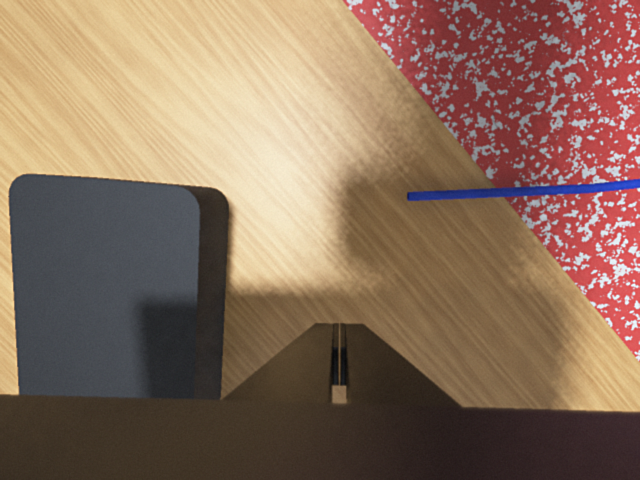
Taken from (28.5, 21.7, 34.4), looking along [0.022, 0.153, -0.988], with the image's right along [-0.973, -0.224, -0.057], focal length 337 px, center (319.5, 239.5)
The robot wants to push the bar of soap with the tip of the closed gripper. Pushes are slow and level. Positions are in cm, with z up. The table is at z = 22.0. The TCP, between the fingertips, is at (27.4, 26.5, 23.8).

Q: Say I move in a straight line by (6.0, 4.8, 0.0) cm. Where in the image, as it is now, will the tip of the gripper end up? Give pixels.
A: (143, 422)

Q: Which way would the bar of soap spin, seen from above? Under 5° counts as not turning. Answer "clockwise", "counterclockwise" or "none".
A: clockwise

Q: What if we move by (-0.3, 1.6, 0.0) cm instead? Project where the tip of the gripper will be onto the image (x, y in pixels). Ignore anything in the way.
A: (336, 385)

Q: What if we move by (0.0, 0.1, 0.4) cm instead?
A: (338, 348)
